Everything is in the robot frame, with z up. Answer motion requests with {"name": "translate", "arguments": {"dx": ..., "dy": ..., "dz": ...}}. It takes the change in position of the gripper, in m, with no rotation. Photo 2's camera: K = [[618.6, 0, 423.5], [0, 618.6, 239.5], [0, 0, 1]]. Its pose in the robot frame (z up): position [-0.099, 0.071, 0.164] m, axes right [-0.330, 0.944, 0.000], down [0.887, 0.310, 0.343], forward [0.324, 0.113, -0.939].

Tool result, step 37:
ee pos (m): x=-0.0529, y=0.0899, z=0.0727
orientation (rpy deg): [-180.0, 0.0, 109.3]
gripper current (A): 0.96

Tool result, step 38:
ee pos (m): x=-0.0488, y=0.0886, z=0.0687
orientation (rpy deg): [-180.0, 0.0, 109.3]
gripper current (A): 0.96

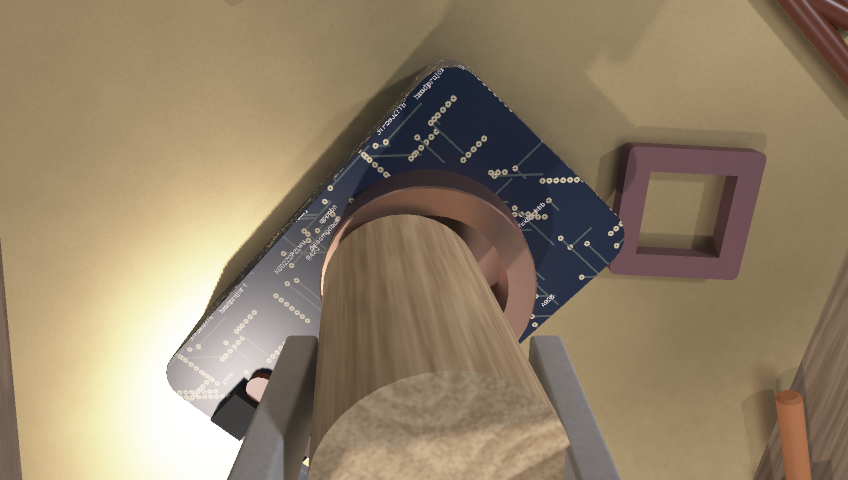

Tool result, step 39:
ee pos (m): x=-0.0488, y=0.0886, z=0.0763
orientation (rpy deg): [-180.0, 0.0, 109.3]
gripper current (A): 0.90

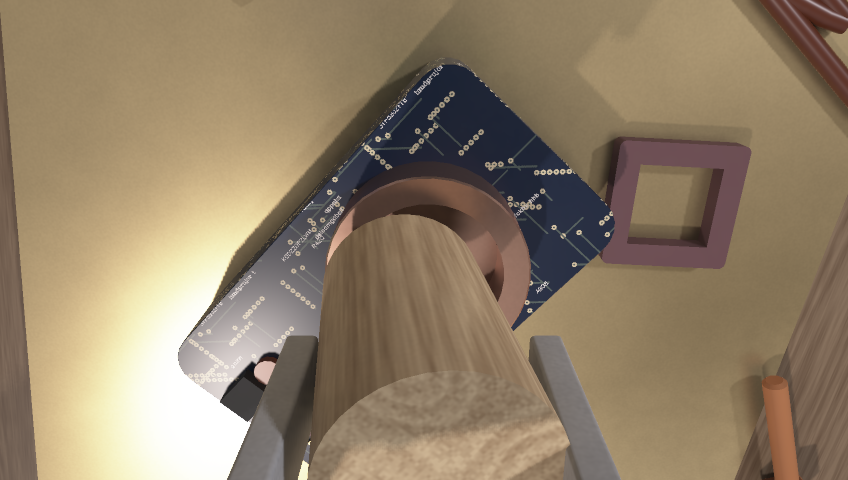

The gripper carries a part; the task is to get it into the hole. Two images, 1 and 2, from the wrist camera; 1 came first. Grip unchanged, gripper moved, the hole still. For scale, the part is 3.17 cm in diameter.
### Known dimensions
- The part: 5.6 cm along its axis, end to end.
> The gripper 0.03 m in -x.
{"name": "translate", "arguments": {"dx": -0.0300, "dy": 0.0000, "dz": 0.0000}}
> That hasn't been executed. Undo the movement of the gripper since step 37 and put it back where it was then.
{"name": "translate", "arguments": {"dx": -0.0041, "dy": 0.0013, "dz": -0.0036}}
